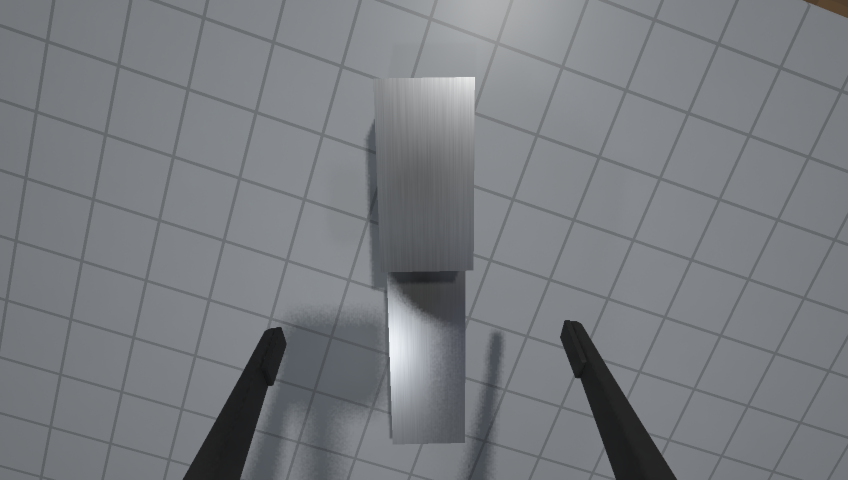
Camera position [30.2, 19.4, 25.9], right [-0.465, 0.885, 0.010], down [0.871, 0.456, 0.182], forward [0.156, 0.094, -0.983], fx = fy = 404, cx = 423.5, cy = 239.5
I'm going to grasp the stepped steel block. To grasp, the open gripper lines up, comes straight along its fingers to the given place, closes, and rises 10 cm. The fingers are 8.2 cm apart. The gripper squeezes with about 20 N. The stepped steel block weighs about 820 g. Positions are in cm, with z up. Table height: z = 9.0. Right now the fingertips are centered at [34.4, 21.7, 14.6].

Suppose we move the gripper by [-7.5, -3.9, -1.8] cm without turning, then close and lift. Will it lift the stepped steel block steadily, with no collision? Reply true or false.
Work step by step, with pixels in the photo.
Open fingertips: [287, 45] and [559, 39]
Their height above the table: 3.8 cm
Way in: clear.
Between the pads: nothing. They close 0.6 cm to the side of it.
Answer: false

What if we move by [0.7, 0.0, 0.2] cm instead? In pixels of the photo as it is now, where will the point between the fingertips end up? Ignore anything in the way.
[411, 356]

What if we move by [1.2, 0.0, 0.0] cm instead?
[405, 364]

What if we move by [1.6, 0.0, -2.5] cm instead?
[402, 339]

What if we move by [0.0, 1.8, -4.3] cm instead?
[461, 307]
